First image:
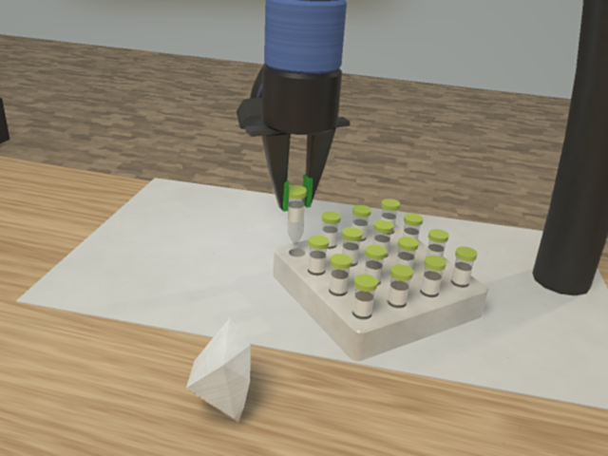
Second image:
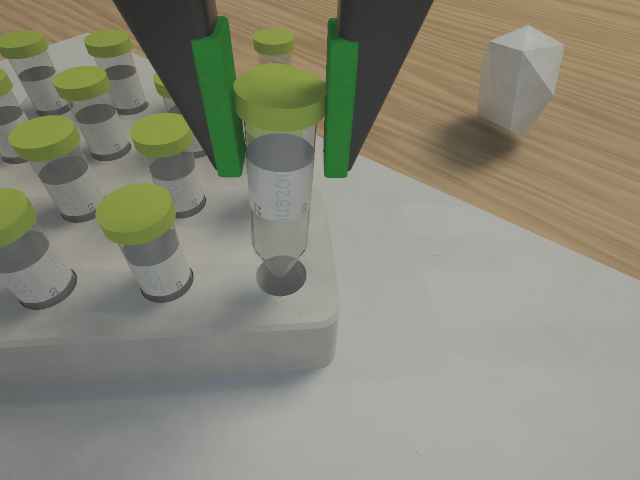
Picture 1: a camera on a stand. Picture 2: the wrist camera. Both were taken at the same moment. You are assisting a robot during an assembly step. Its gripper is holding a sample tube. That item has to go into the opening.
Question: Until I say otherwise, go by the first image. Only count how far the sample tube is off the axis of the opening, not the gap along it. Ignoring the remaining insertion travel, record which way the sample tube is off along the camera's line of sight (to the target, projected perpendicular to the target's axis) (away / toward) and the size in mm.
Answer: Away, 4.7 mm

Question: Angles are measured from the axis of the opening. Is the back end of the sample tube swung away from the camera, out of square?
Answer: No

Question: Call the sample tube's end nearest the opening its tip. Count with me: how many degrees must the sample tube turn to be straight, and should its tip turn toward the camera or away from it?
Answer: 3 degrees, toward the camera.

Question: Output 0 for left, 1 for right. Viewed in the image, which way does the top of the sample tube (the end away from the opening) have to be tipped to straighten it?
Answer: 1

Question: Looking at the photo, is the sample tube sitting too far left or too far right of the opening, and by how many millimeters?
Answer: Too far left, 2.6 mm

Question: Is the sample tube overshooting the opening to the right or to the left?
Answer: left

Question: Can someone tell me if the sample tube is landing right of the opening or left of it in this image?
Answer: It's landing left of it.
